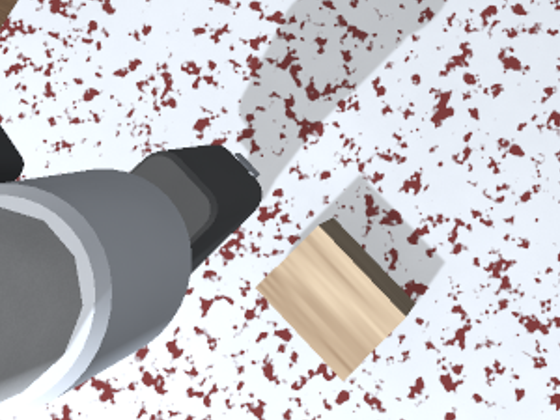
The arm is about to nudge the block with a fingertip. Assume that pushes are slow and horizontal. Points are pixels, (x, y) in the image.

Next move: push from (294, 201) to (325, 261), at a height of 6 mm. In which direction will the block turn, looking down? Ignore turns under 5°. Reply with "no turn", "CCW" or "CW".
no turn
